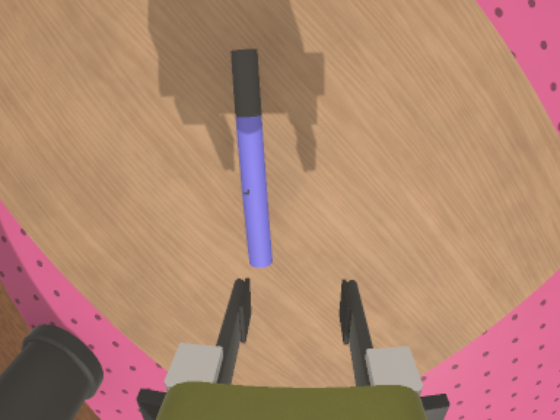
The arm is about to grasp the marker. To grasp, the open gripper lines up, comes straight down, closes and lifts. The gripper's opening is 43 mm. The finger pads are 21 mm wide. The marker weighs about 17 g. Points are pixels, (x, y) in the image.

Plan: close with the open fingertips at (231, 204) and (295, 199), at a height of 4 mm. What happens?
It's held firmly, and lifts cleanly.
